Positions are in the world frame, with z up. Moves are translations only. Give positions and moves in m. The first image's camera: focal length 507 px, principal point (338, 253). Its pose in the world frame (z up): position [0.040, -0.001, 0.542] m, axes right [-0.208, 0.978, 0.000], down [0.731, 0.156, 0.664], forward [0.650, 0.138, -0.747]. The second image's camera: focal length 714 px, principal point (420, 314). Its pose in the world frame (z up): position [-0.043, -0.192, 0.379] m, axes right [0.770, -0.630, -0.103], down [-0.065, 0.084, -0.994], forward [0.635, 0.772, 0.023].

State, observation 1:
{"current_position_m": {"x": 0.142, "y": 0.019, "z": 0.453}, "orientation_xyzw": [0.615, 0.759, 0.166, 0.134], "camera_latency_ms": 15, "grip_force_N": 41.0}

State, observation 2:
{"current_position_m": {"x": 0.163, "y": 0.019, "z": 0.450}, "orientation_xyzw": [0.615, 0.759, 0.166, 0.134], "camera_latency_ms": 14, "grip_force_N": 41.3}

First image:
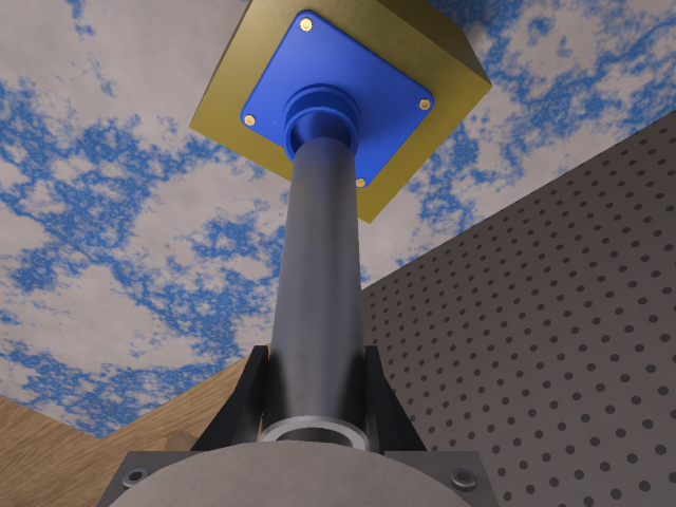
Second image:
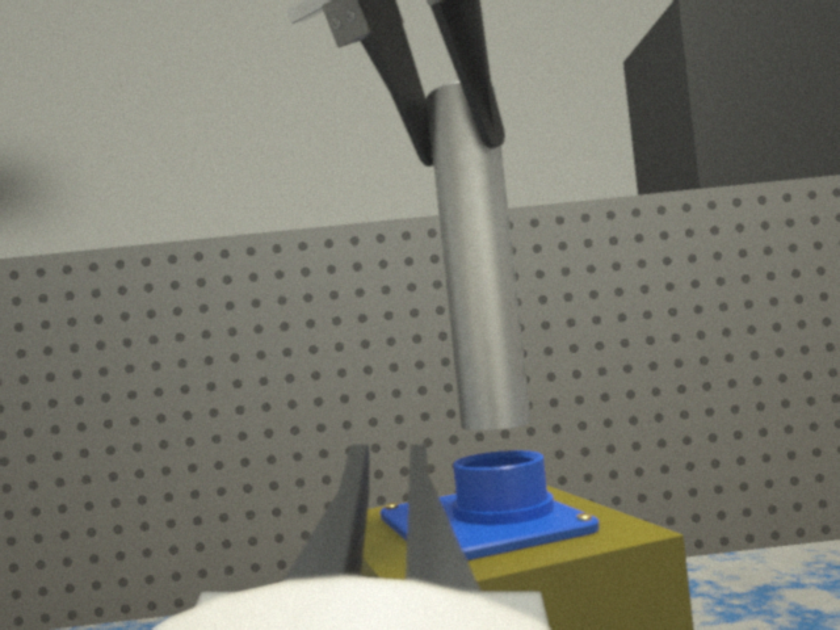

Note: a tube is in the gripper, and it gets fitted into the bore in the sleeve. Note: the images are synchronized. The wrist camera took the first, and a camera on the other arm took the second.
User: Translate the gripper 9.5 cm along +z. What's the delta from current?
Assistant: {"x": 0.000, "y": 0.000, "z": 0.095}
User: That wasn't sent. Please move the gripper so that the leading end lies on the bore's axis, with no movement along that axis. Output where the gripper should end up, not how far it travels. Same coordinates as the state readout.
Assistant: {"x": 0.159, "y": 0.016, "z": 0.450}
